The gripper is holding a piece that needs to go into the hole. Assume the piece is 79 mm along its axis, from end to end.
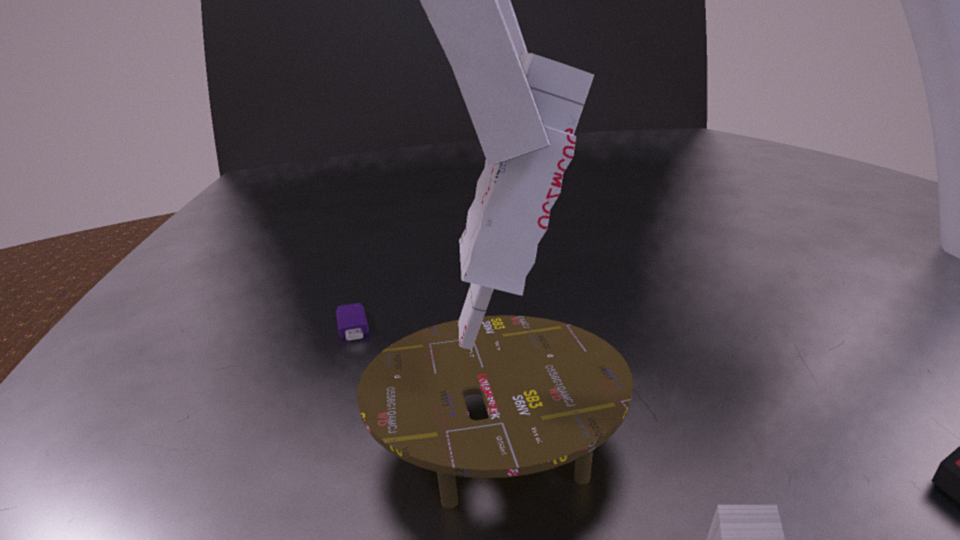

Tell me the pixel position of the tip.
(465, 335)

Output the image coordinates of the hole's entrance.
(476, 402)

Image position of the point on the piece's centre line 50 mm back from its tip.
(519, 172)

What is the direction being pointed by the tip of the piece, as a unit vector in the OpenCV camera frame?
[-0.29, 0.88, 0.38]

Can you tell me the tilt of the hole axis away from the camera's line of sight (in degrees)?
55°

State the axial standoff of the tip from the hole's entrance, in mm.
22 mm

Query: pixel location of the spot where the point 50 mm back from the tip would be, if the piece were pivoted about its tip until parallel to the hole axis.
(452, 162)

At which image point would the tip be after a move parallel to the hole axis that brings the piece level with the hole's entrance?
(470, 396)

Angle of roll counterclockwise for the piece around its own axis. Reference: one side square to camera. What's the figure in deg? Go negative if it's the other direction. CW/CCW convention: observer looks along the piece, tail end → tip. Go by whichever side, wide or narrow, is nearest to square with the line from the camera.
11

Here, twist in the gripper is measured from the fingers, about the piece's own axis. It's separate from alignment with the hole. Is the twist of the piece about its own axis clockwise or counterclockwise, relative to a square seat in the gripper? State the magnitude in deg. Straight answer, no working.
counterclockwise, 18°

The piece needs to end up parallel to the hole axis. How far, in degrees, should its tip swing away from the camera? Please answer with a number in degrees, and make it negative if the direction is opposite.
-4

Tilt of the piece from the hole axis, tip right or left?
left

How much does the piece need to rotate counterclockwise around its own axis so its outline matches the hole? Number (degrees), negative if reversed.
6

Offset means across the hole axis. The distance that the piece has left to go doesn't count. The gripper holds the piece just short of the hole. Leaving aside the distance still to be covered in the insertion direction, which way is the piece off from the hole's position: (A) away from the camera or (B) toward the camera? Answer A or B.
A
